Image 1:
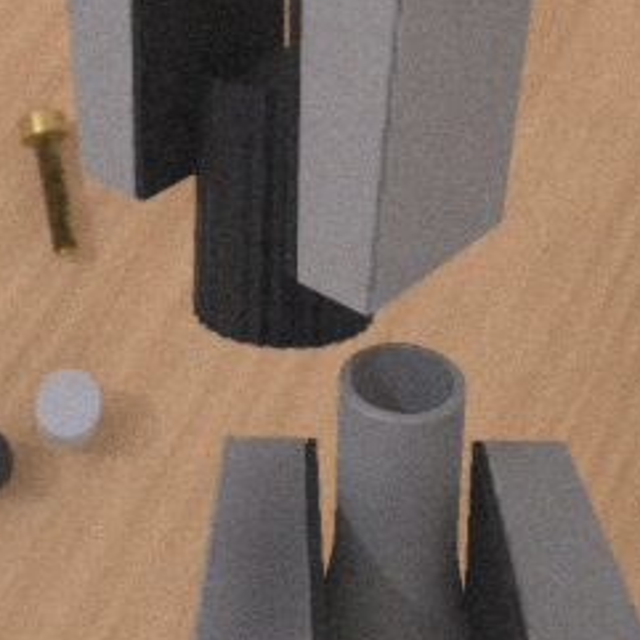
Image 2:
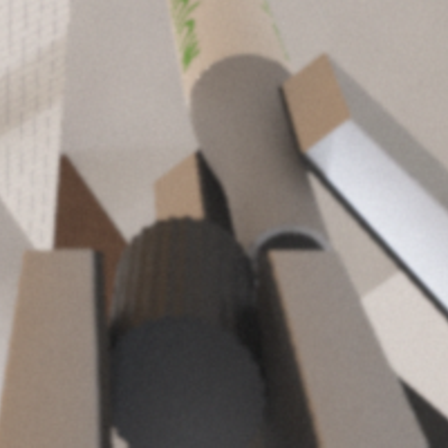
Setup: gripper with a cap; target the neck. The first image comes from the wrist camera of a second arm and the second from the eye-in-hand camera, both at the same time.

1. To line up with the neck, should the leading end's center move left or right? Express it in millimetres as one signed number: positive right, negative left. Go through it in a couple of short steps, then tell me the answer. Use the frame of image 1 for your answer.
Leading end at (283,310), neck at (402,379)
Gap along the axis ≈ 1.7 mm
Pushed straight on, it lands at (283,327)
Its miss has a component of 120.2 px left
Scale that way ≈ 12.08 px/mm
Offset = 120.2 / 12.08 = 10.0 mm
Answer: 10.0
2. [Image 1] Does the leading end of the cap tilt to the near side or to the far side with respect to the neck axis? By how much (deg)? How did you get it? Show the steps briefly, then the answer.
If it were straight, the cap would be seen about 55° from end-on
It's seen about 67° from end-on
Its rear end leans 67 - 55 = 12° to the far side, so its leading end points to the near side
Answer: Near side, 12°
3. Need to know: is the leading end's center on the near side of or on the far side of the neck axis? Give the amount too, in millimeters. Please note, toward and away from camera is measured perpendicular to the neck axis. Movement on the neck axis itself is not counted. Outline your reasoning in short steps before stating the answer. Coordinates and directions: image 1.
Image 1: leading end at (283,310), neck at (402,379)
Image 2: leading end at (186,282), neck at (290,264)
Let g be the gap along the axis, d the offset away from image 1's camera, and s the offset to the right in image 1
s ≈ -9.9 mm
In image 1 it looks 4.8 mm out along the axis: 0.8 g + 0.6 d + 0.03 s = 4.8
In image 2 it looks -0.6 mm out along the axis: 0.6 g - 0.74 d - 0.3 s = -0.6
Solving: g = 1.7 mm, d = 6.2 mm
Answer: Far side, 6.2 mm
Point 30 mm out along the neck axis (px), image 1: (416,39)
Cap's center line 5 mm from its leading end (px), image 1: (285,253)
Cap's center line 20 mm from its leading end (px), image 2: (182,386)
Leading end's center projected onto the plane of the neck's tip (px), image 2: (184,272)
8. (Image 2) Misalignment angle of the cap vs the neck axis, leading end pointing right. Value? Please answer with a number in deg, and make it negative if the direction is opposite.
5
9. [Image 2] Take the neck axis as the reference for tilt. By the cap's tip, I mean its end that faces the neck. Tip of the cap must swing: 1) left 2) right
1
